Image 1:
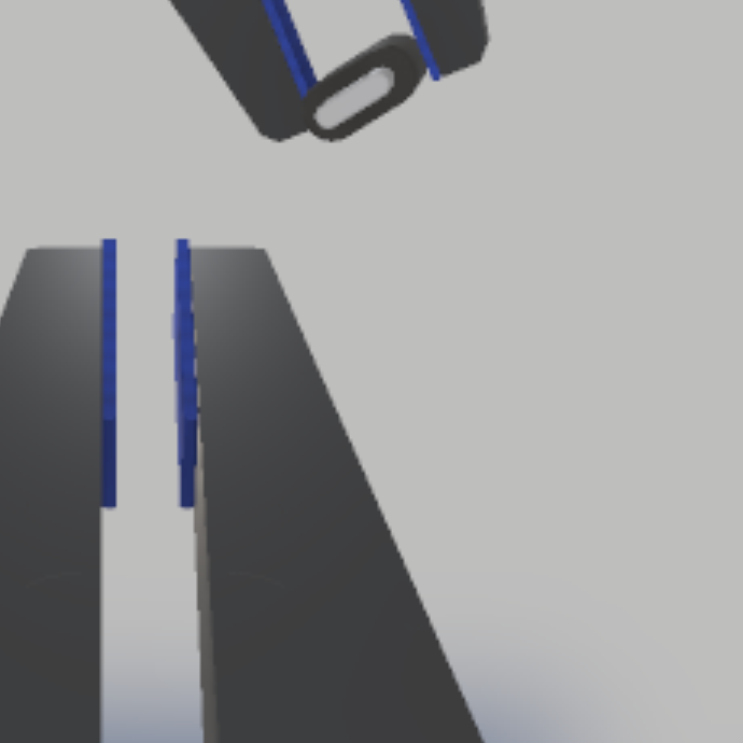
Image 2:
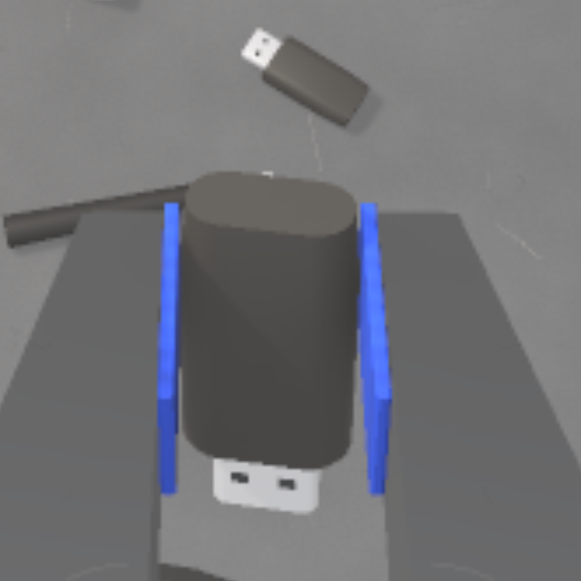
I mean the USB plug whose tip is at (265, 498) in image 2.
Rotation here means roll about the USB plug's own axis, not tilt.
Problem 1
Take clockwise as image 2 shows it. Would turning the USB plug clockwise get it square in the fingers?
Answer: No
